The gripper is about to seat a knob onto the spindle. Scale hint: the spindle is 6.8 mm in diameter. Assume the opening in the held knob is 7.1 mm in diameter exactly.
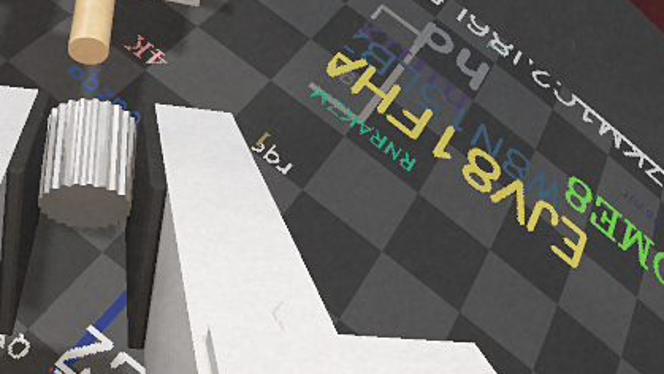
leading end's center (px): (91, 124)
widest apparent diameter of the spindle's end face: 41 px
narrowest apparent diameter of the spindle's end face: 27 px
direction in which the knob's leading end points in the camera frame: [0.00, -0.87, 0.50]
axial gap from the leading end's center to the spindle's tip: 9.5 mm

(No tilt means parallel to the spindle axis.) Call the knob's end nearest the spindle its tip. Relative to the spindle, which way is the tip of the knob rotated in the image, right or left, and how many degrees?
Left, 2.1 degrees

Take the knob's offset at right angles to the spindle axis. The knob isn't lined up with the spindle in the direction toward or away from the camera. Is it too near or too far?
Too far

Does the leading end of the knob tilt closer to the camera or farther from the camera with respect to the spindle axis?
closer

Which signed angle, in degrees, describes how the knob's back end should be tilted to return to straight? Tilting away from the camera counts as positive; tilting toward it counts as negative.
-2.6°
